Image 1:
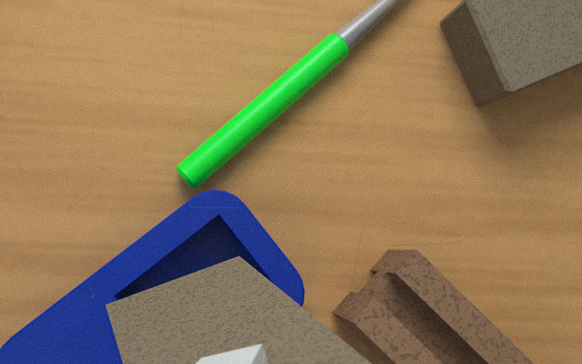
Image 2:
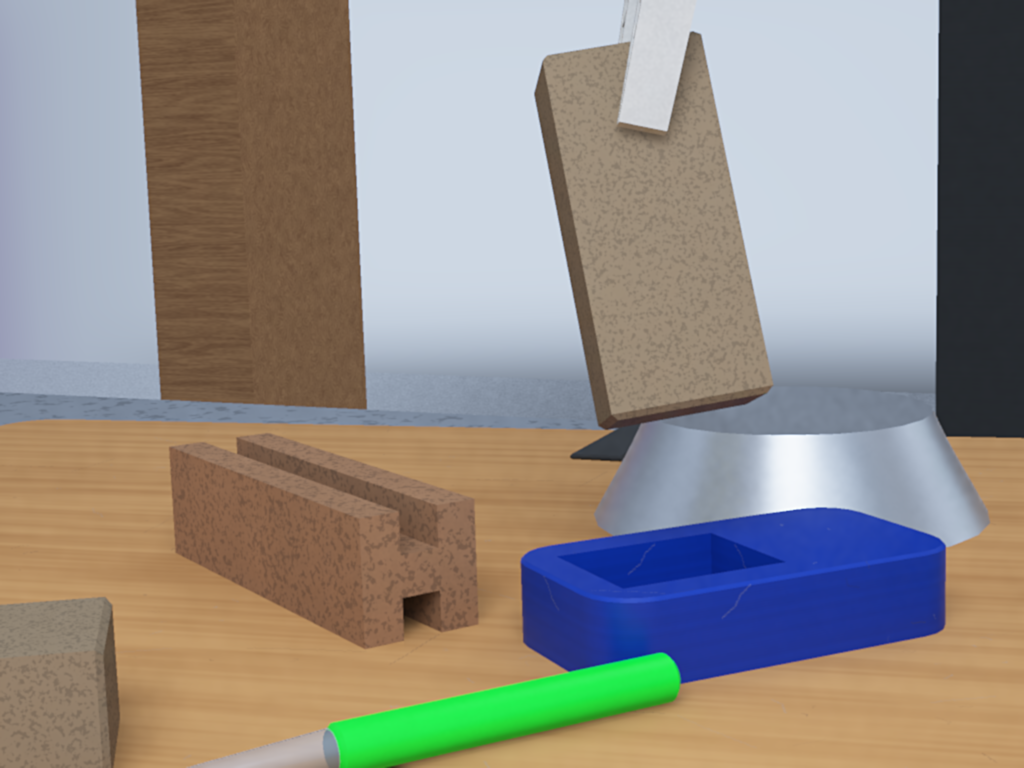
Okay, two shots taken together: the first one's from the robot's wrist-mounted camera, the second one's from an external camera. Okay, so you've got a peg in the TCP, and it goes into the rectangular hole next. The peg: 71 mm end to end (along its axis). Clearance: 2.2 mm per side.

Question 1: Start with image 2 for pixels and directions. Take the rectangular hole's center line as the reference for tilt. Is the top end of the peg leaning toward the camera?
No
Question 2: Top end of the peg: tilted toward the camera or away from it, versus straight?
Away
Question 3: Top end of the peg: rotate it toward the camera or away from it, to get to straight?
Toward
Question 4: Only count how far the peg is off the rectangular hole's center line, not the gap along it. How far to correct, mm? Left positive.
3 mm
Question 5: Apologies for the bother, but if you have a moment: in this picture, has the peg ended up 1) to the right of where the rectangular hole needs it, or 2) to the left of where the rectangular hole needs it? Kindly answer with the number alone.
1
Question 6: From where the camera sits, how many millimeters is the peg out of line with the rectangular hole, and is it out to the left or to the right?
3 mm, to the right
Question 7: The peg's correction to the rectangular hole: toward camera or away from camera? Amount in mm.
Toward camera, 5 mm.
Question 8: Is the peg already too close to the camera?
No
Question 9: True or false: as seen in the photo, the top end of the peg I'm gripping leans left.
True
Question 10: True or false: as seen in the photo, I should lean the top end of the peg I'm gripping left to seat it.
False
